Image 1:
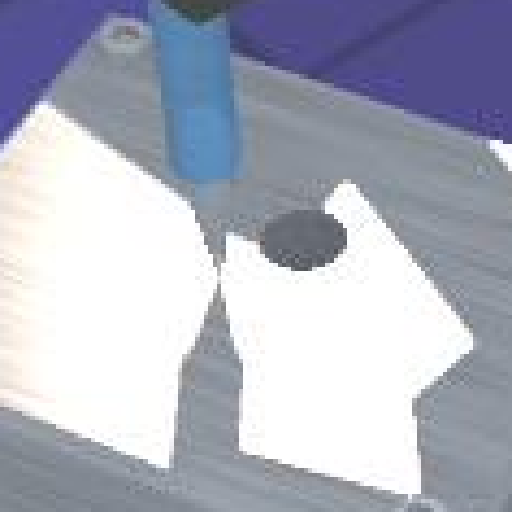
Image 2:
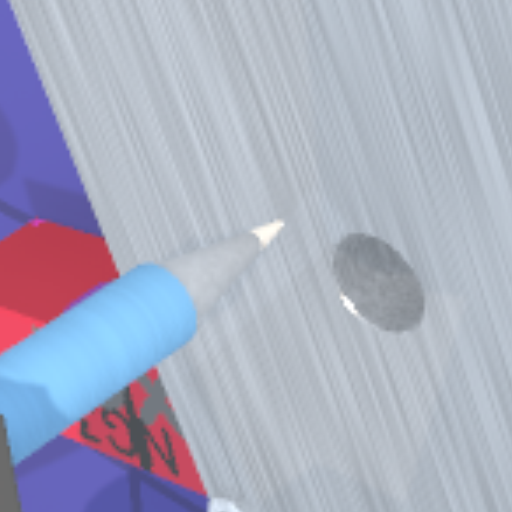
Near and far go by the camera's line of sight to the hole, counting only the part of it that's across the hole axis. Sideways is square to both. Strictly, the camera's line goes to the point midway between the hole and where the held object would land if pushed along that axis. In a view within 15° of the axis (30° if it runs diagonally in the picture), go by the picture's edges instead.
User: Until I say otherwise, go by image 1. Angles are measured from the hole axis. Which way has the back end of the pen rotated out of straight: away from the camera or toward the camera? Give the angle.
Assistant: Away from the camera, 4°
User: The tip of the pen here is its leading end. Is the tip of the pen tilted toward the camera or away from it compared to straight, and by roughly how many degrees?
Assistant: Toward the camera, 4°
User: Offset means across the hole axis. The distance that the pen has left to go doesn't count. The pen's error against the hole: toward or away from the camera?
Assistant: Toward
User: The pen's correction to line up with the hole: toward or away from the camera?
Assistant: Away
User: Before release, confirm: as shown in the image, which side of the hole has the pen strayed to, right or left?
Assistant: Left
